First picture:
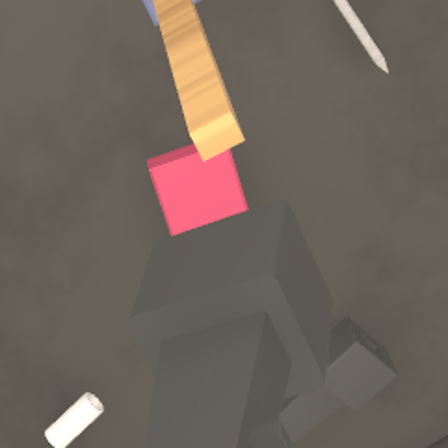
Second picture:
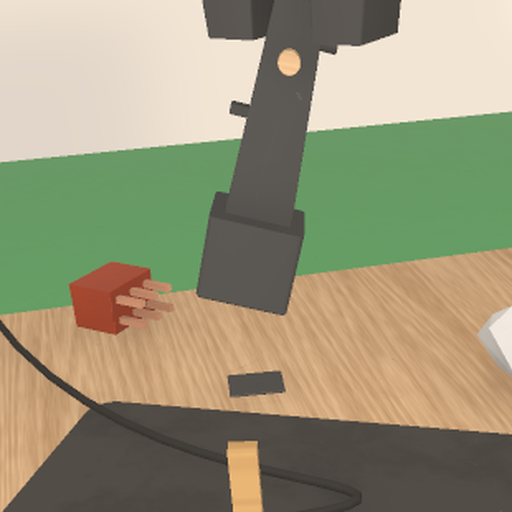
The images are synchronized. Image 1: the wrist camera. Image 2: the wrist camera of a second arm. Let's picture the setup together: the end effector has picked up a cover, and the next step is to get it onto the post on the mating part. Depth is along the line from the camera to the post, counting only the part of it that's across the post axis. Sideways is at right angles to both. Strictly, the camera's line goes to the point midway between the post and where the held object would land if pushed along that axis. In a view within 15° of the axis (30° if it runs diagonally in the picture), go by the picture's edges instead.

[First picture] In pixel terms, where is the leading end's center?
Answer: (241, 274)
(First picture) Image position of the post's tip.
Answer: (217, 137)
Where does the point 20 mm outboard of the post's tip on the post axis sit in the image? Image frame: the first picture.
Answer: (239, 205)
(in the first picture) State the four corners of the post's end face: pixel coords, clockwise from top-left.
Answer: (189, 133), (230, 111), (244, 140), (203, 161)
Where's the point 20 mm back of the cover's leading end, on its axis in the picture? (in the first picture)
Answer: (216, 398)
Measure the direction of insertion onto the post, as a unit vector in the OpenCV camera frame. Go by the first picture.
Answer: [0.02, -0.56, 0.83]
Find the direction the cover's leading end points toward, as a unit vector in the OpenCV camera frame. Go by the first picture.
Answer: [0.24, -0.65, 0.72]
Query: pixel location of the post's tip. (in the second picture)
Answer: (242, 447)
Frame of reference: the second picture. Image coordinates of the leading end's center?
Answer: (243, 291)
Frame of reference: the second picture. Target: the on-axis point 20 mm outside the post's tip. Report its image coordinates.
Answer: (232, 345)
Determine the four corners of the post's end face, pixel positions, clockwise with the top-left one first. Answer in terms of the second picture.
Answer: (228, 442), (257, 440), (256, 452), (227, 453)
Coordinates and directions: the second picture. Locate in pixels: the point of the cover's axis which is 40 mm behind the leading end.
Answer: (295, 31)
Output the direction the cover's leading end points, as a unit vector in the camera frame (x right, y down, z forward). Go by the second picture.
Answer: [-0.23, 0.81, 0.54]
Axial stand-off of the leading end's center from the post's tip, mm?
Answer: 28.2 mm
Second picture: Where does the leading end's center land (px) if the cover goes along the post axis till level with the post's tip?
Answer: (255, 437)
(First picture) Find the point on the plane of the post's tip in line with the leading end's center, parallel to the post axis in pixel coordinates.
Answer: (210, 168)
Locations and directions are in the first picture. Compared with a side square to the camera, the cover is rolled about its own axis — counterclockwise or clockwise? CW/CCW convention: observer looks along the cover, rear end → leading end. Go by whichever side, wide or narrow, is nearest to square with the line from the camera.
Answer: counterclockwise
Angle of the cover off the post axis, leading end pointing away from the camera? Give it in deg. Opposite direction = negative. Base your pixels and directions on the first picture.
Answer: -3
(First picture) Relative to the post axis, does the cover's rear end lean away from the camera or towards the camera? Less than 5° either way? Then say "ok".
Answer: ok
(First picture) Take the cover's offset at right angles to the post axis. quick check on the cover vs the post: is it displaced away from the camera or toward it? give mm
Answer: away from the camera, 3.4 mm
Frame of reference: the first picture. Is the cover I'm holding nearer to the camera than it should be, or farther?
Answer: It's farther than it should be.
